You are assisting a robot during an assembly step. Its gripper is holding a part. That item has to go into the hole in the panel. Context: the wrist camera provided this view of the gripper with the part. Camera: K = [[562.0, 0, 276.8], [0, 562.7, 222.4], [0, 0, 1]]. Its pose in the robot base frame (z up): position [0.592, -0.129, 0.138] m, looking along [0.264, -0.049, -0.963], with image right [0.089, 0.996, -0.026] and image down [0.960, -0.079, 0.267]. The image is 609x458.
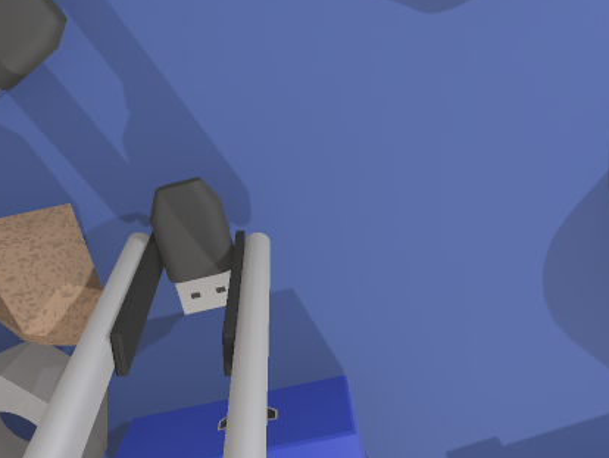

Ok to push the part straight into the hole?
Yes. It's lined up and straight, so push it straight in.

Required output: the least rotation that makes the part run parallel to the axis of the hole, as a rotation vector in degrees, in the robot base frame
[0, 0, 0]

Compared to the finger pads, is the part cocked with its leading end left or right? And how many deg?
Right, 14°

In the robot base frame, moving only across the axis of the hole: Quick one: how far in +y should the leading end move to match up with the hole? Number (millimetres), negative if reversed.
-0.1

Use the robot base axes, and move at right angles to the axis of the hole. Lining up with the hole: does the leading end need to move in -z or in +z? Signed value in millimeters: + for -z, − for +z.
0.0

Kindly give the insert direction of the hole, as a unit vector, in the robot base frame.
[0.99, 0.15, 0.00]

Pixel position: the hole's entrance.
(247, 417)

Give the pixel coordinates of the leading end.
(214, 305)

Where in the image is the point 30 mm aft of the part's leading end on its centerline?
(178, 186)

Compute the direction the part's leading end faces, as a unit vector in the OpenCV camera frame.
[0.24, 0.94, 0.25]

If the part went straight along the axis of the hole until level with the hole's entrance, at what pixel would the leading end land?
(248, 417)
